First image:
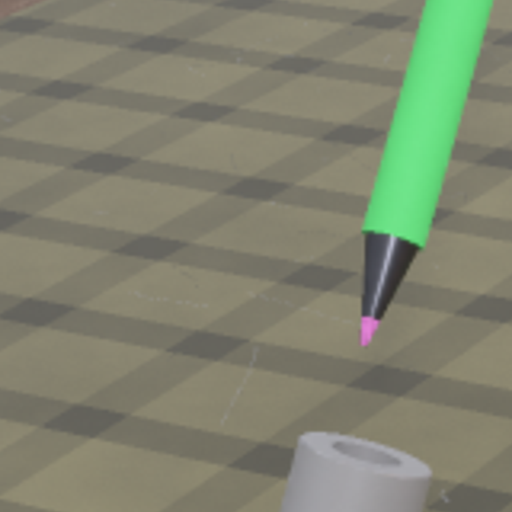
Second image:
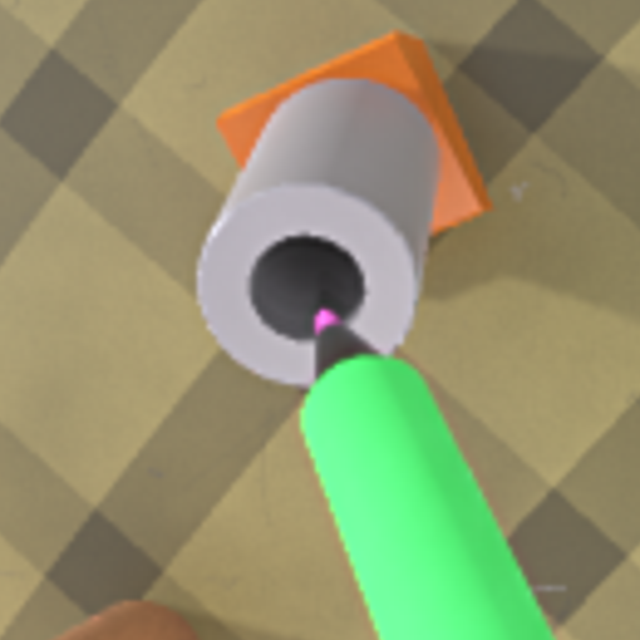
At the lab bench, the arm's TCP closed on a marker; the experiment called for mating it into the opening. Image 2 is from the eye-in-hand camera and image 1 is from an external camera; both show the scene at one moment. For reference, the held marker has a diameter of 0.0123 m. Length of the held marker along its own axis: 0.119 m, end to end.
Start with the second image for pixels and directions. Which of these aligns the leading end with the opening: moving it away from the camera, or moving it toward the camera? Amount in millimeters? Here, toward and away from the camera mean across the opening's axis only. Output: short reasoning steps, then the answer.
The second image: leading end at (324, 315), opening at (306, 289)
The first image: leading end at (363, 345), opening at (366, 454)
Let g be the gap along the axis, d the offset away from the second image's camera, and s the offset to the right in the second image
s ≈ 2.7 mm
In the second image it looks 2.0 mm out along the axis: 0.41 g + 0.91 d - 0.02 s = 2.0
In the first image it looks 19.5 mm out along the axis: 0.98 g - 0.02 d + 0.2 s = 19.5
Solving: g = 19.2 mm, d = -6.4 mm
Answer: away, 6.4 mm
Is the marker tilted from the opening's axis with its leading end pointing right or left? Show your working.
Leading end at (324, 315)
50 mm back along its center line: (447, 597)
If it were straight, that would be at (251, 574)
The difference has a component of 196.2 px right
At about 12.63 px/mm, that's 196.2 / 12.63 = 15.5 mm
Its rear end leans asin(15.5 / 50) = 18° that way, so its leading end points left
Answer: left
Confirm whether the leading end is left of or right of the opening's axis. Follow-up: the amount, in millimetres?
right, 2.7 mm
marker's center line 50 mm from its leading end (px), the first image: (434, 92)
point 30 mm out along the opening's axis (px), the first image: (408, 301)
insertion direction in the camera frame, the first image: [-0.27, 0.94, 0.23]
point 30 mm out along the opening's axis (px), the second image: (269, 405)
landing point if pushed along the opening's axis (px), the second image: (344, 248)
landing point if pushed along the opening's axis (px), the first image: (337, 442)
